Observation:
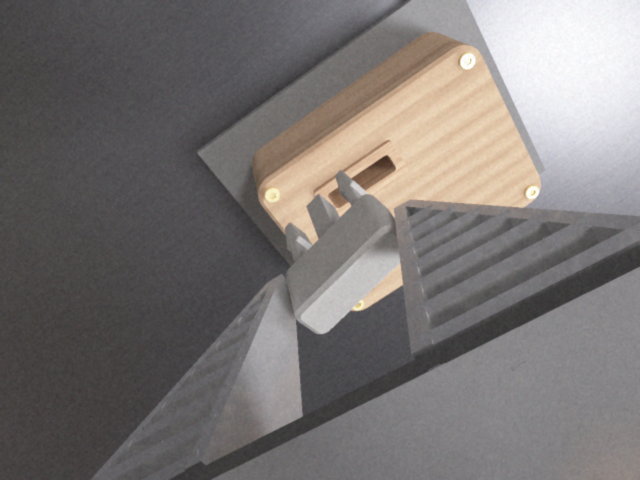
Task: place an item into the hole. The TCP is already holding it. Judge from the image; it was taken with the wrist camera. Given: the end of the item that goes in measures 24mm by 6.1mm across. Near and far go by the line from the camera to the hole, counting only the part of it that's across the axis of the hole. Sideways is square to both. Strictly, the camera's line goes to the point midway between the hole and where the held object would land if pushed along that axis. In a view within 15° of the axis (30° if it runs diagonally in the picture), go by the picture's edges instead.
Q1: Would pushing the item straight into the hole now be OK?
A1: Not yet. Turn the item 13° clockwise, as seen from its rear end. Shift the item 14.3 mm right and 20.7 mm farther from the camera. Then slide it straight in.
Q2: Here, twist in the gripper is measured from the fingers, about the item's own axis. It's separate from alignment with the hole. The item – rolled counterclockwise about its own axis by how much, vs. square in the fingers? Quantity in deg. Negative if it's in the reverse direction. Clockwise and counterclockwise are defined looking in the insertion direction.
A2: 12
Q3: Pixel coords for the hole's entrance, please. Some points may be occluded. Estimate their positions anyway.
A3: x=362, y=182
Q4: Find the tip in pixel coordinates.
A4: x=320, y=206
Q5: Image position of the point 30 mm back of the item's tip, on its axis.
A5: x=344, y=261
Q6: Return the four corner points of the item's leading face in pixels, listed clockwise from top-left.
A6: x=340, y=169, x=356, y=183, x=300, y=240, x=284, y=227
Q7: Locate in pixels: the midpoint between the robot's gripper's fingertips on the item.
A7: x=342, y=250
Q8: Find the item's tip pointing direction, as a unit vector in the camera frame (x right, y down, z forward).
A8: [-0.17, -0.45, 0.87]
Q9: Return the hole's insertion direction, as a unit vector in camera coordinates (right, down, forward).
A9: [-0.17, -0.45, 0.87]
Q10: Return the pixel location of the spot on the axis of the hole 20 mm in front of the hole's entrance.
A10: x=377, y=205
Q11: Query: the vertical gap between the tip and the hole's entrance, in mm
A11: 43.3 mm
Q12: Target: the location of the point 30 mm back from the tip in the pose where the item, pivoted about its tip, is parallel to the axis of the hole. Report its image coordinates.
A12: x=344, y=261
